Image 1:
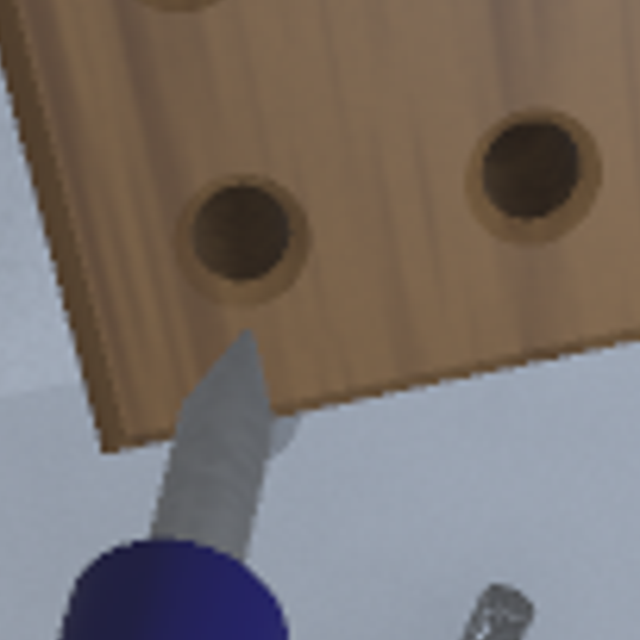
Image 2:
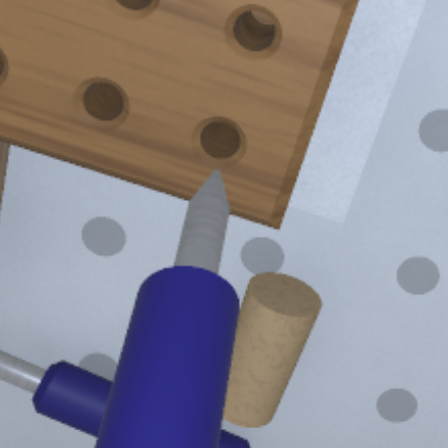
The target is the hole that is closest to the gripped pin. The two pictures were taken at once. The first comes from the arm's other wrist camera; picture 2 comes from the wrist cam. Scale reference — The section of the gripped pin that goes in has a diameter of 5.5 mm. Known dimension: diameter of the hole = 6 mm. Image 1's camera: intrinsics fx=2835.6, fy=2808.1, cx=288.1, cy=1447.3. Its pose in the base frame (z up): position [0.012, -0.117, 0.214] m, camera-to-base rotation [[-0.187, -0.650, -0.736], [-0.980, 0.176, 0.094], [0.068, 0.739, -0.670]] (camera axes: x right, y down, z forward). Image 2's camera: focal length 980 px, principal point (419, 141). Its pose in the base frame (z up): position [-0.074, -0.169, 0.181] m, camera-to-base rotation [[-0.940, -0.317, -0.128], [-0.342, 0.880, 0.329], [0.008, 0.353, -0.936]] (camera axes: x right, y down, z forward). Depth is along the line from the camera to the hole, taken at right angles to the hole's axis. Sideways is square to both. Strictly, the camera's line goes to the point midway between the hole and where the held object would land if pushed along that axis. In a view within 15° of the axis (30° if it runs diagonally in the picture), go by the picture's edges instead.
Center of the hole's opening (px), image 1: (242, 242)
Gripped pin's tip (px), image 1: (247, 335)
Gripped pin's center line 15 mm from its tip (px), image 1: (208, 500)
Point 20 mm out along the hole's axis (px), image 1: (262, 403)
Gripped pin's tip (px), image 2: (217, 171)
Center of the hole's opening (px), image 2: (218, 142)
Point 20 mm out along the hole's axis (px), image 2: (190, 198)
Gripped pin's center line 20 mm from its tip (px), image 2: (195, 269)
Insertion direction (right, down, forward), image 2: [-0.01, -0.35, 0.94]
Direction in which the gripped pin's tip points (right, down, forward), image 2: [-0.04, -0.58, 0.81]
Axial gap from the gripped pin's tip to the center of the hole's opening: 8.7 mm
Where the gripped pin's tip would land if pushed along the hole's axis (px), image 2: (227, 149)
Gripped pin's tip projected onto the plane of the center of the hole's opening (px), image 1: (239, 268)
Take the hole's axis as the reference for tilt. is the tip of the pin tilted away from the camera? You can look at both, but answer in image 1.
no
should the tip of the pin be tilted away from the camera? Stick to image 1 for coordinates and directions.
yes
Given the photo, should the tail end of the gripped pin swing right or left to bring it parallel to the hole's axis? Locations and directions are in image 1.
Right
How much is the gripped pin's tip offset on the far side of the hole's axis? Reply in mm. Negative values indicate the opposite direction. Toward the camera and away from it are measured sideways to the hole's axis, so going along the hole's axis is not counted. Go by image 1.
1.6
